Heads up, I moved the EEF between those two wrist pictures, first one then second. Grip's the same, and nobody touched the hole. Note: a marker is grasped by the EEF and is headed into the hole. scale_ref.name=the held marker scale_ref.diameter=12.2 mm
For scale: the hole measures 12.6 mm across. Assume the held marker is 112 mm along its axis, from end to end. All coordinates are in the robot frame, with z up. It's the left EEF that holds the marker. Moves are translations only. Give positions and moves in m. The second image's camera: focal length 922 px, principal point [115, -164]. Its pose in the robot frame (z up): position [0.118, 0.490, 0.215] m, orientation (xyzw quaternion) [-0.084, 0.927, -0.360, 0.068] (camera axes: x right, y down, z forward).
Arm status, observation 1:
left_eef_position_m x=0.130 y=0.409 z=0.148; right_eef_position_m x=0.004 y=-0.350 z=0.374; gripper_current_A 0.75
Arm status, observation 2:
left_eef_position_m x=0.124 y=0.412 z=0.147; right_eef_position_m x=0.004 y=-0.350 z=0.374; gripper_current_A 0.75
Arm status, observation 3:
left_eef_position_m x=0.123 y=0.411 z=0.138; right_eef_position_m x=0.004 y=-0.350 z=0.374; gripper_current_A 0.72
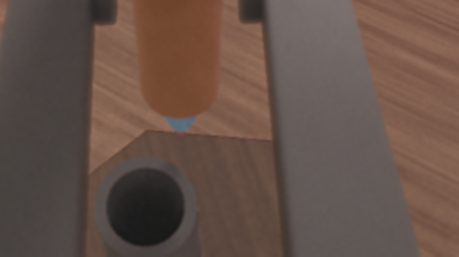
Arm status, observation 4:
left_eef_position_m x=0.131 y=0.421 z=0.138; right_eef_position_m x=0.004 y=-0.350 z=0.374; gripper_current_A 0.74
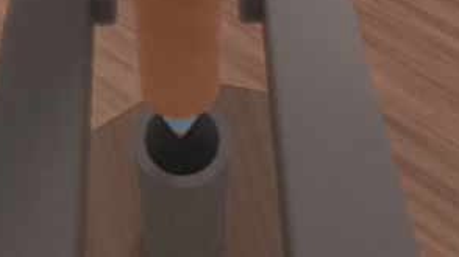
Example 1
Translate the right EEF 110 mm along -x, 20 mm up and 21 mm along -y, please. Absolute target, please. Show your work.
Now at x=0.004 y=-0.350 z=0.374
Move by x=-0.110 y=-0.021 z=0.020
x: 0.004 - 0.110 = -0.106
y: -0.350 - 0.021 = -0.371
z: 0.374 + 0.020 = 0.394
Final answer: x=-0.106 y=-0.371 z=0.394
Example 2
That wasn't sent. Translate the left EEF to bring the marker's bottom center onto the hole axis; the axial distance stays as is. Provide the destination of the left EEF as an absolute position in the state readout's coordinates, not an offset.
x=0.131 y=0.421 z=0.138
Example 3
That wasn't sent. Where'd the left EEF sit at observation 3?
x=0.123 y=0.411 z=0.138
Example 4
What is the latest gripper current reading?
0.74 A
